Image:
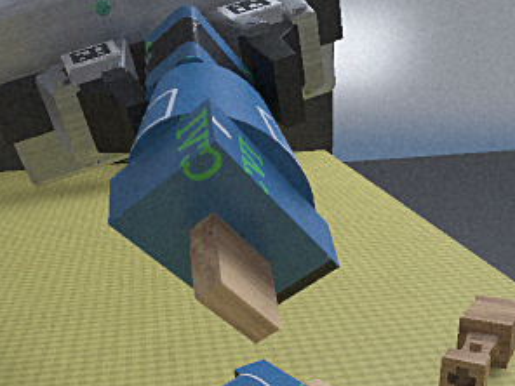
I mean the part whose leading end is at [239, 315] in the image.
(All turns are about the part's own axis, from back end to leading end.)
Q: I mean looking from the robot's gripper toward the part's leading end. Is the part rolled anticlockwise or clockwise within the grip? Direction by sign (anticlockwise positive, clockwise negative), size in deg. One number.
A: -30.8

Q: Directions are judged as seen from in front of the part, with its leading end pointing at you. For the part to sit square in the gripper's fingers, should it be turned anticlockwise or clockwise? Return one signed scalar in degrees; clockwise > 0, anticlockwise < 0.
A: +30.8

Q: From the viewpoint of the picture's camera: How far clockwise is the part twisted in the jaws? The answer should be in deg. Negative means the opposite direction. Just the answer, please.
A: -30.8

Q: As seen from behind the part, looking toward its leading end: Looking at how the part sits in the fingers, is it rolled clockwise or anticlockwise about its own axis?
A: Clockwise
